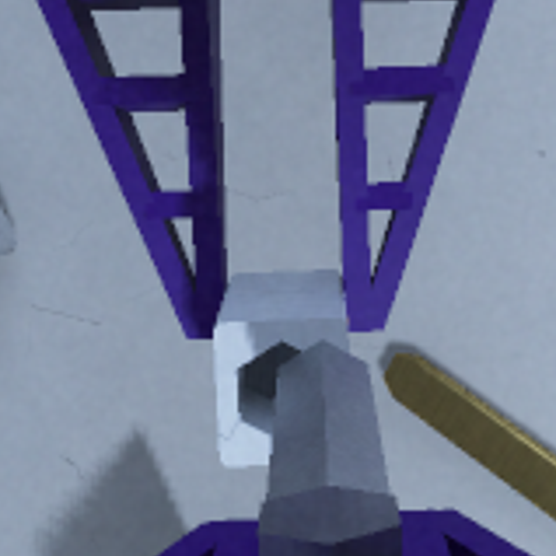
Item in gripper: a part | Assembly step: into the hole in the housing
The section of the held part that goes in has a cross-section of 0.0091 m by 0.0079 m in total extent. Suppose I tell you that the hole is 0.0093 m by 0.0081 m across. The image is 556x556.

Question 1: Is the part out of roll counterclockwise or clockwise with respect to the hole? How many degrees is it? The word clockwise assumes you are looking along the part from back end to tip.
0°
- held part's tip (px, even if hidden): x=324, y=388
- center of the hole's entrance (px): x=283, y=392
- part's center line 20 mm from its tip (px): x=327, y=463
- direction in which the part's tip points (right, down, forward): [-0.06, -0.13, 0.99]
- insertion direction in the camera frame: [-0.06, -0.13, 0.99]
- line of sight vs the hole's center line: 16°
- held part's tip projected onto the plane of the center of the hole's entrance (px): x=323, y=388
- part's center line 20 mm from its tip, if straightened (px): x=327, y=463
